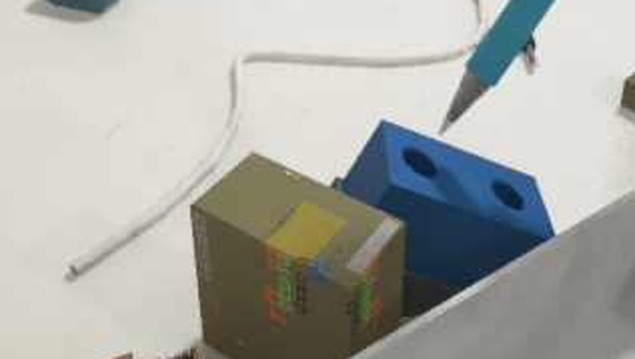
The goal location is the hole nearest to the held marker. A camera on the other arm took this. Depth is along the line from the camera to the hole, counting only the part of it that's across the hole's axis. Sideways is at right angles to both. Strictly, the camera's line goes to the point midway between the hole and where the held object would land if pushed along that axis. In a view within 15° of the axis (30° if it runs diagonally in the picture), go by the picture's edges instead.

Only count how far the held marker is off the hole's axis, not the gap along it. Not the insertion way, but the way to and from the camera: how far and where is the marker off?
6.9 mm too far from the camera

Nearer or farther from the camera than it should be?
farther

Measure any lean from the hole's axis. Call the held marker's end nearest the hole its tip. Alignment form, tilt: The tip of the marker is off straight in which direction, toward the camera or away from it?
The tip is off straight by 14° toward the camera.

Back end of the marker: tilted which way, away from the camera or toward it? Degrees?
Away from the camera, 14°

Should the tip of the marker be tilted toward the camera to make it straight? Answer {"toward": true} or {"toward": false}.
{"toward": false}
